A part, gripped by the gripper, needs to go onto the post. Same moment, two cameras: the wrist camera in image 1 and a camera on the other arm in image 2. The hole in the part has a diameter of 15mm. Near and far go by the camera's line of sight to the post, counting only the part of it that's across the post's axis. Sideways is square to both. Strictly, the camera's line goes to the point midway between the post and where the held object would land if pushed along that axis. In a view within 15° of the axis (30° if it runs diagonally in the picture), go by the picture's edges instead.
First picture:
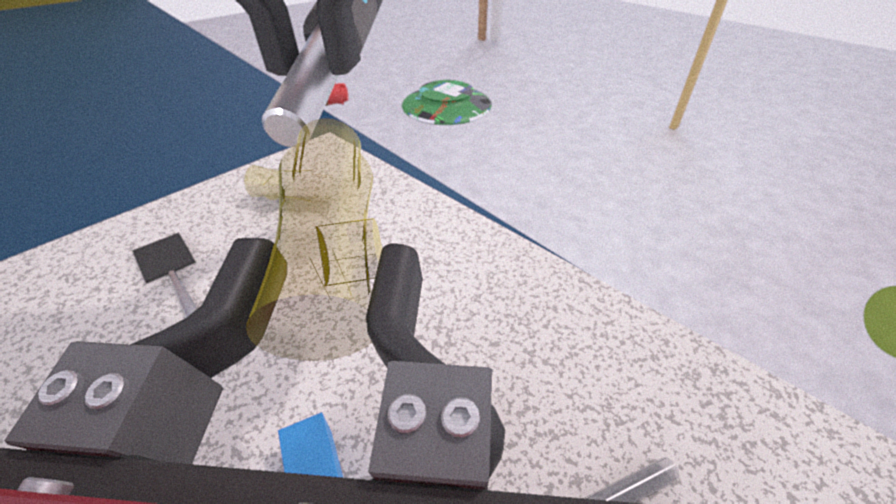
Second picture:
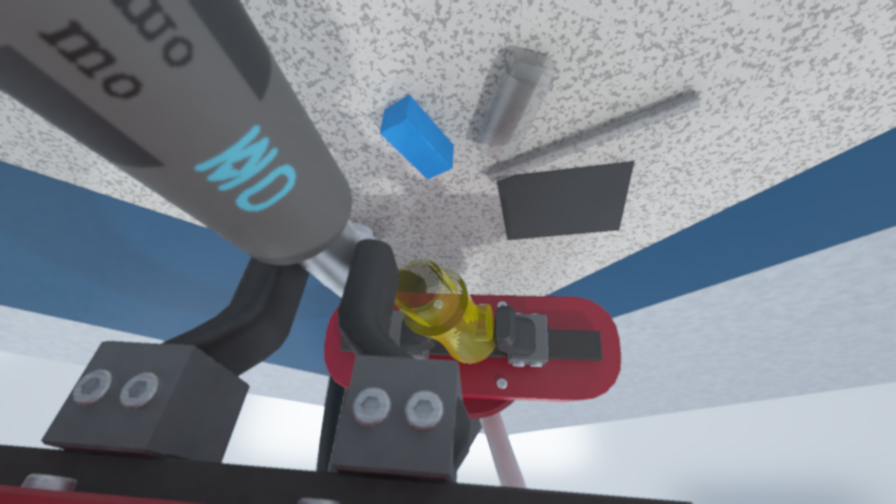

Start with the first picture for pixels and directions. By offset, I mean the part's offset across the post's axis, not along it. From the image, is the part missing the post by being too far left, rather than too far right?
No
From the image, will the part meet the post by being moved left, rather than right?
Yes
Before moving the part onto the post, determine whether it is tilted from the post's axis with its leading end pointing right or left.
left
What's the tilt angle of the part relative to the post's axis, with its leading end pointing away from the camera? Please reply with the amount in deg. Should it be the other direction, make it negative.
11.4
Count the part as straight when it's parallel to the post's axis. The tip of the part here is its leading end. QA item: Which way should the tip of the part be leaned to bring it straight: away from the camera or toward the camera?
The tip should be leaned 11.4° toward the camera.
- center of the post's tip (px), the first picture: [285, 131]
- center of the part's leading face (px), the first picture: [329, 145]
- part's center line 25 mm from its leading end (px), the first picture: [325, 201]
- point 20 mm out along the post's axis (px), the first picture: [260, 178]
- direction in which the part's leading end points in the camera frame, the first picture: [-0.16, -0.75, 0.64]
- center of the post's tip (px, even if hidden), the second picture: [371, 291]
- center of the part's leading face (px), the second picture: [416, 284]
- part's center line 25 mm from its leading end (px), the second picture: [442, 309]
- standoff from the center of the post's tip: 2 mm
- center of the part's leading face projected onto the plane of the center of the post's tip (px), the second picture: [415, 282]
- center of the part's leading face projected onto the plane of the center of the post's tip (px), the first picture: [331, 140]
